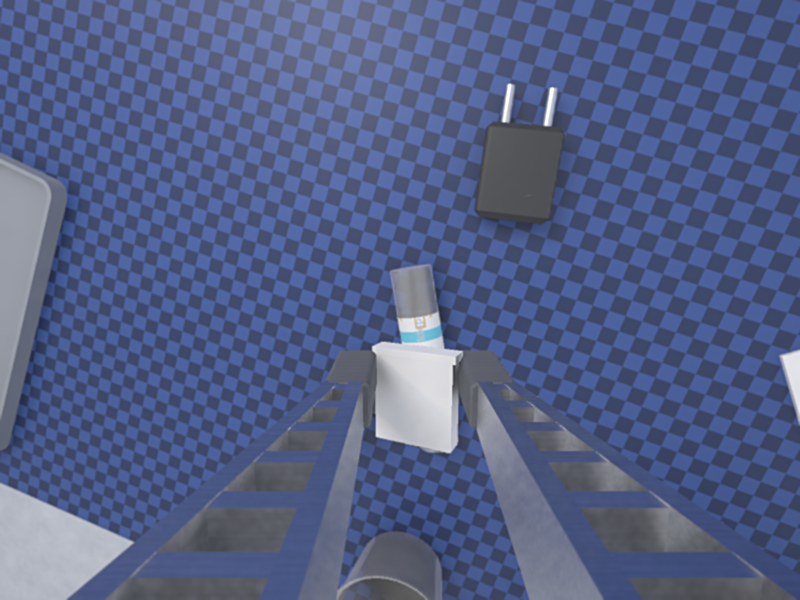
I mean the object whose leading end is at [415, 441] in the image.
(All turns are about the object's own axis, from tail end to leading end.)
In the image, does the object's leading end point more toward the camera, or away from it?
Away
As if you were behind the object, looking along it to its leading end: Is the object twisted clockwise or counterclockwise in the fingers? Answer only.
Clockwise
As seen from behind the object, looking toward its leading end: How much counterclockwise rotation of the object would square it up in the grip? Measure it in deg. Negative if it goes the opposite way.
25
